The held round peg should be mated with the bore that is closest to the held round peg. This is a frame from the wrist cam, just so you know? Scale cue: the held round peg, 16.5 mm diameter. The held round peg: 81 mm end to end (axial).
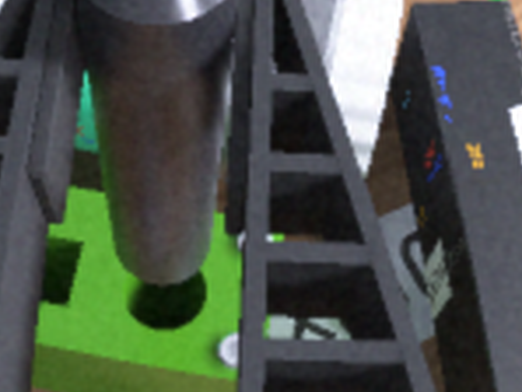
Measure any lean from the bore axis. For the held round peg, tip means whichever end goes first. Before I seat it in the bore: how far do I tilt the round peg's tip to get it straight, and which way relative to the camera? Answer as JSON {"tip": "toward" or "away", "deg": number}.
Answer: {"tip": "toward", "deg": 2.5}
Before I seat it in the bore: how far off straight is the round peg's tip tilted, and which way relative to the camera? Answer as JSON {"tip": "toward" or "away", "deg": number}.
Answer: {"tip": "away", "deg": 2.5}
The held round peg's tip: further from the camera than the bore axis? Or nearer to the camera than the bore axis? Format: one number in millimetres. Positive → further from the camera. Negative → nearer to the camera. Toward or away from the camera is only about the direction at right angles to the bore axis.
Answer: -1
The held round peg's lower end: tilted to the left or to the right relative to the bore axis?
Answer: left
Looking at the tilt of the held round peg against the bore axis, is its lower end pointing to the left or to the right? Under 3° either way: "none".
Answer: none
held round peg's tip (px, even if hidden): x=162, y=242
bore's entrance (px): x=164, y=290
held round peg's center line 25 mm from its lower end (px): x=160, y=182
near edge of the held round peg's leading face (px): x=166, y=276
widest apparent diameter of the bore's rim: 85 px
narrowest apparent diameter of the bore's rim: 78 px
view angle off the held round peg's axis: 20.3°
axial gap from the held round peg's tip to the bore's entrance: 27 mm
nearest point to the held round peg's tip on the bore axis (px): x=158, y=237
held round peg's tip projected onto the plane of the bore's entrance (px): x=168, y=295
